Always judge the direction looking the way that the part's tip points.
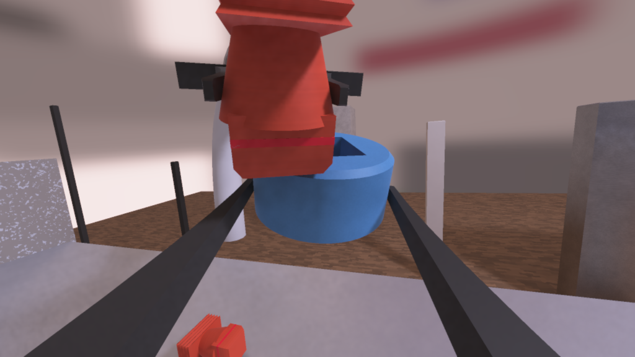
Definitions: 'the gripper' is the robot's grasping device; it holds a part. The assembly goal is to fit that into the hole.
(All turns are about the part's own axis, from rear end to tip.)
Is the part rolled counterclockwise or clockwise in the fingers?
Counterclockwise

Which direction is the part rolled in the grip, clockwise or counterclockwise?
Counterclockwise
